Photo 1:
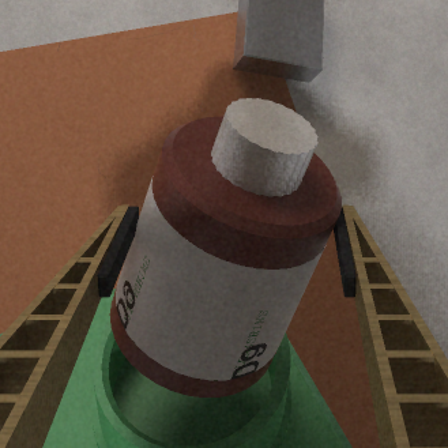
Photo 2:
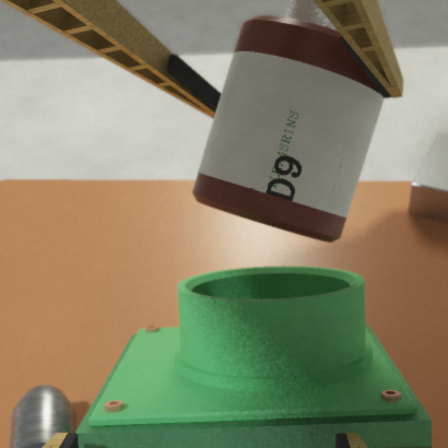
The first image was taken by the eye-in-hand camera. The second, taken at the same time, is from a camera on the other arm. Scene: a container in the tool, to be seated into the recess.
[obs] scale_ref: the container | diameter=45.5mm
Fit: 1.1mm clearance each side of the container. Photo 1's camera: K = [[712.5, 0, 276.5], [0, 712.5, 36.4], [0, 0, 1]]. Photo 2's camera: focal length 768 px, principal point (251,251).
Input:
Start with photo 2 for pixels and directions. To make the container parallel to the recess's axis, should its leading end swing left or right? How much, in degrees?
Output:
Right, 19°
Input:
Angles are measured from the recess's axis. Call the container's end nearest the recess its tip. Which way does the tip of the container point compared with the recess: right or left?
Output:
Left
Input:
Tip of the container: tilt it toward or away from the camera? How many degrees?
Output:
Away, 4°
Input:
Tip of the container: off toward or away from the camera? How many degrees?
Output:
Toward, 4°
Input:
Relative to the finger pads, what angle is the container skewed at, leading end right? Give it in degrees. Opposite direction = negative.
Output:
-19
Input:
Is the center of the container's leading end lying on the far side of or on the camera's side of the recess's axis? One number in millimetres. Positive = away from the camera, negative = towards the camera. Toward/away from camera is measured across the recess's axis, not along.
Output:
-2.3
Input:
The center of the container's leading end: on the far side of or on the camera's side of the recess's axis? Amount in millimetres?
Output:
Camera's side, 2.3 mm
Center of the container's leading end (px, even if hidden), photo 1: (192,327)
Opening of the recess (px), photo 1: (193,355)
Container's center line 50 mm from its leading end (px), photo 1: (250,179)
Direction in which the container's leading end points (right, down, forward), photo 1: [-0.33, 0.87, 0.37]
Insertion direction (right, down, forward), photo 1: [-0.07, 0.81, 0.59]
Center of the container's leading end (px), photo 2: (264,221)
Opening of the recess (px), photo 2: (270,281)
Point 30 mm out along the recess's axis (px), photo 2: (267,181)
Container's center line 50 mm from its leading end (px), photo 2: (314,56)
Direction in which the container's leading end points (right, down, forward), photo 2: [-0.29, 0.95, 0.08]
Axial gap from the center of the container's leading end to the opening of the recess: 18.3 mm
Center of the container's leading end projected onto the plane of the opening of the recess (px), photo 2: (266,282)
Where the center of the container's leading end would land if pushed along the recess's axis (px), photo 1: (192,364)
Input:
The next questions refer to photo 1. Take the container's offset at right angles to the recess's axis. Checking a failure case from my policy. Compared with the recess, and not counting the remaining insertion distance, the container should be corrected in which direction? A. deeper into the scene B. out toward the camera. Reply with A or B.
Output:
A
